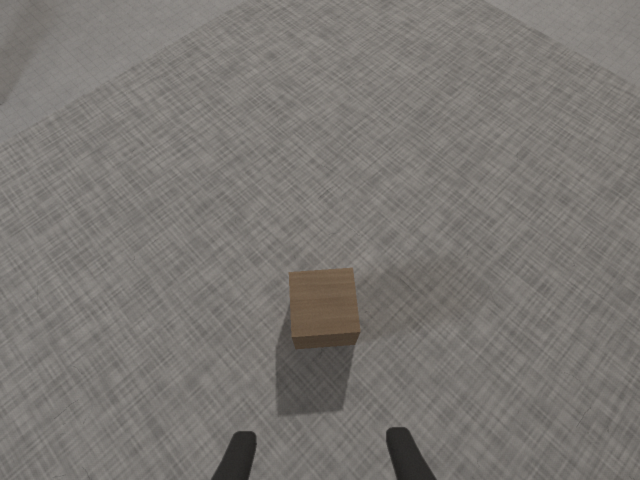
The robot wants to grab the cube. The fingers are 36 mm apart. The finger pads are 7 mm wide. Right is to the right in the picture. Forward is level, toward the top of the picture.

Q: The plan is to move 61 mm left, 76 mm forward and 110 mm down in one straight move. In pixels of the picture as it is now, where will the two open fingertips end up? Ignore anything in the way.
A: (191, 295) and (250, 294)

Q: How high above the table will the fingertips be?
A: -15 mm

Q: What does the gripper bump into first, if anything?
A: The cube

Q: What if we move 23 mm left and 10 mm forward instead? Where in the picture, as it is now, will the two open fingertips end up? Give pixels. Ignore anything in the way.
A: (179, 403) and (304, 399)

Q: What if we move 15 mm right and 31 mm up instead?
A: (308, 445) and (481, 441)

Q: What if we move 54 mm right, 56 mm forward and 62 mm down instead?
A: (395, 306) and (470, 304)

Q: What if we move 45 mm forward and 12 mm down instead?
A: (270, 298) and (371, 296)

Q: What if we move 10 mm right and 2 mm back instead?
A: (290, 447) and (420, 443)

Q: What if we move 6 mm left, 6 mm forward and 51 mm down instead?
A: (261, 419) and (350, 417)

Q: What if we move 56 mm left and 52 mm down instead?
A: (135, 436) and (226, 433)

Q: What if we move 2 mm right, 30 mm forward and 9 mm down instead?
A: (273, 336) and (382, 334)
